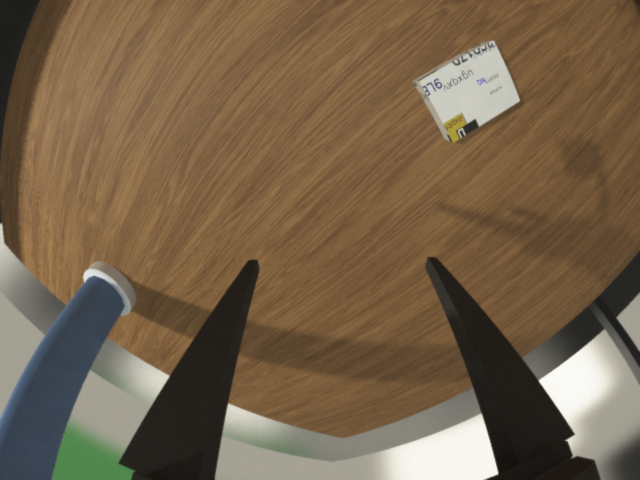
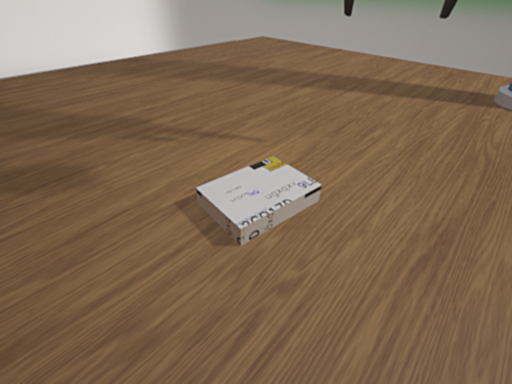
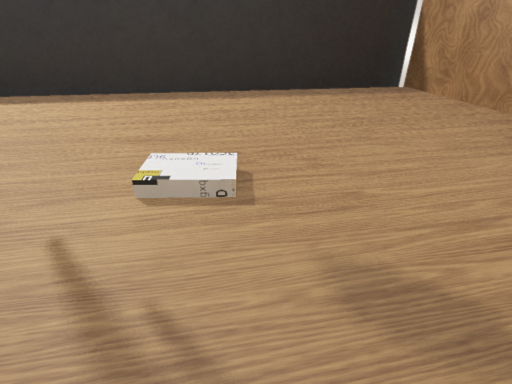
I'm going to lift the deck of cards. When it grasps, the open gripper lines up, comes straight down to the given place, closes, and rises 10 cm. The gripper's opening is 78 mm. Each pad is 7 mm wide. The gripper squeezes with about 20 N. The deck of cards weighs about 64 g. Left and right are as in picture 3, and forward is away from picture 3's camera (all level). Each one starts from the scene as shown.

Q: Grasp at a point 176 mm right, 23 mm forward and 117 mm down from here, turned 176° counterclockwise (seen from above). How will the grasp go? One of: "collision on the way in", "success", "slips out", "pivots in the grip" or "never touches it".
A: slips out

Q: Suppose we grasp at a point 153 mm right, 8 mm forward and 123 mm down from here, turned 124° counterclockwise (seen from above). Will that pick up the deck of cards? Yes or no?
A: Yes

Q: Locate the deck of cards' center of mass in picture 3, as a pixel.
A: (190, 173)

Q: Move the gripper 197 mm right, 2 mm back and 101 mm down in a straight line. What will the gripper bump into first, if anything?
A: Nothing

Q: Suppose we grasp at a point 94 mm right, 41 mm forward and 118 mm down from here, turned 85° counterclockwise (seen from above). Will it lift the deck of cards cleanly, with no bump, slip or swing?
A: No

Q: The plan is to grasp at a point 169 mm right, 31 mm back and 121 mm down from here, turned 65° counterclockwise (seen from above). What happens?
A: A finger catches its edge, and pushes it aside.
